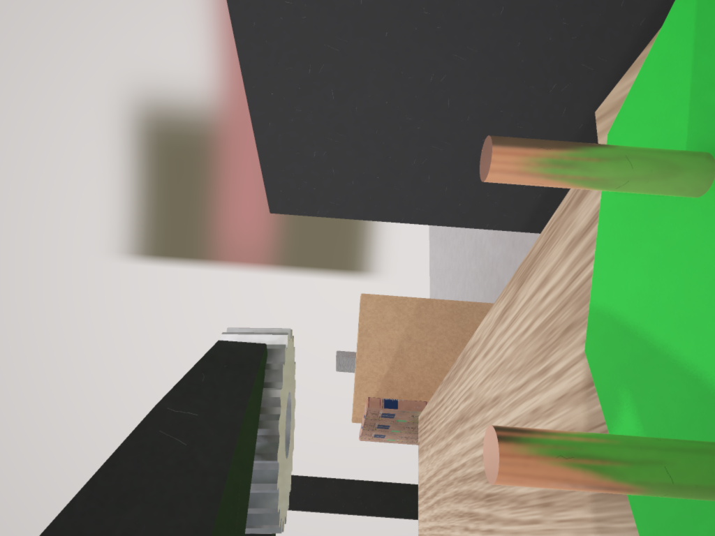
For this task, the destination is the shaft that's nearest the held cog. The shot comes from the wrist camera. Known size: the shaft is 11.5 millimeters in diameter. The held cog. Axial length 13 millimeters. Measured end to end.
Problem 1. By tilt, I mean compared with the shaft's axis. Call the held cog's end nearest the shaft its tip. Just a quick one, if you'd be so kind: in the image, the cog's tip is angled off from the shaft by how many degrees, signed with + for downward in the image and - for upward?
-4°

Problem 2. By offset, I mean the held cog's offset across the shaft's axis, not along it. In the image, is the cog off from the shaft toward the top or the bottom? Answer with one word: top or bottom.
top

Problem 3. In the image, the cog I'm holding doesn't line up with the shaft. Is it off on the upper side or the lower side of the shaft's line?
upper

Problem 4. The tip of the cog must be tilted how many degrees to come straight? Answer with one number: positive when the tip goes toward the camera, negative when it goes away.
+2°

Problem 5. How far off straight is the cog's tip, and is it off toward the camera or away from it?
2°, away from the camera

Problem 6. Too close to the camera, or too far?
Too far.
